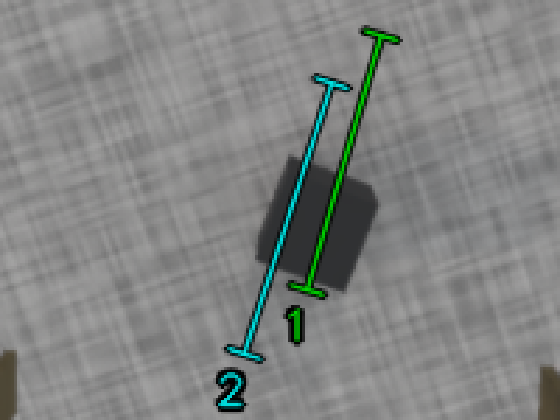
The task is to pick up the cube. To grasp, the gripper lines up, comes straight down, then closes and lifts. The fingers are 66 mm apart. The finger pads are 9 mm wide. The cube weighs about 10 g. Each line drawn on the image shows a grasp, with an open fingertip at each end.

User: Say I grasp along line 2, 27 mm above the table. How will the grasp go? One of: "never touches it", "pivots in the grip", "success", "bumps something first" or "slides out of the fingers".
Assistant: never touches it
